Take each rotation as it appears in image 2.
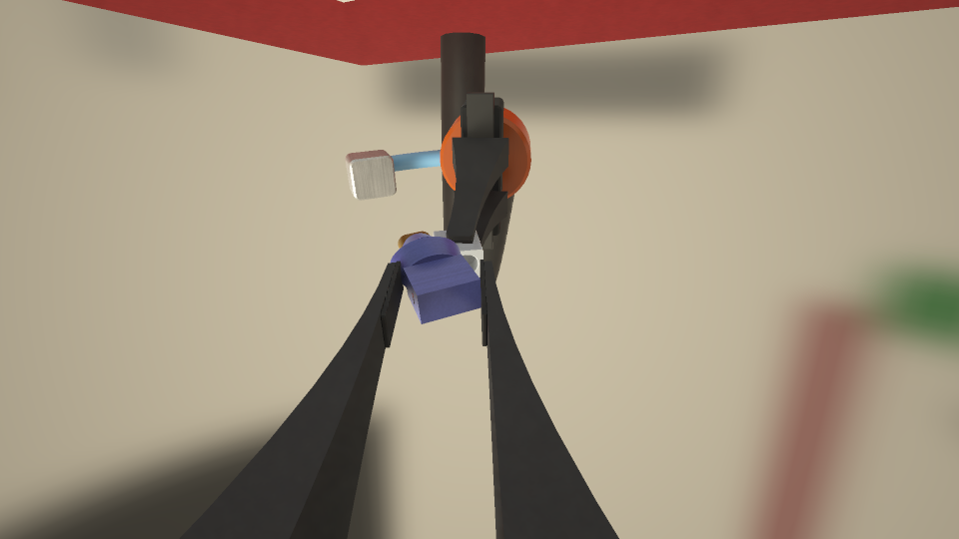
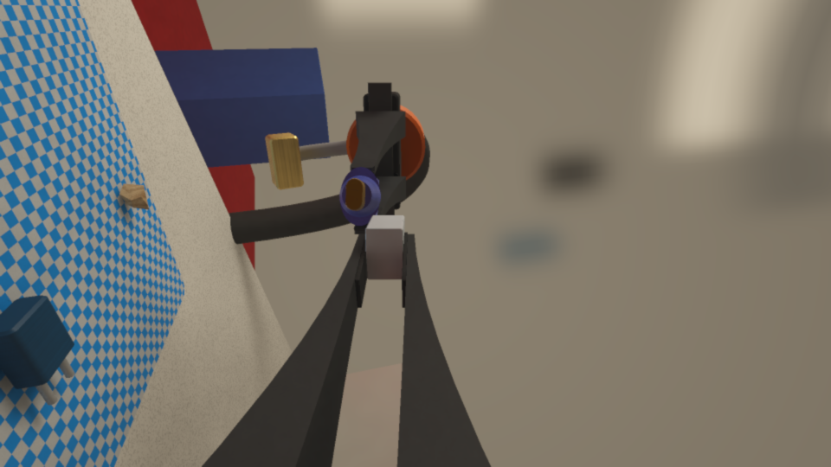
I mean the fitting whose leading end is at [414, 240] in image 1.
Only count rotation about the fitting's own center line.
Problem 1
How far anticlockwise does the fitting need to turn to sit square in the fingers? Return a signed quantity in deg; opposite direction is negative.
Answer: +3
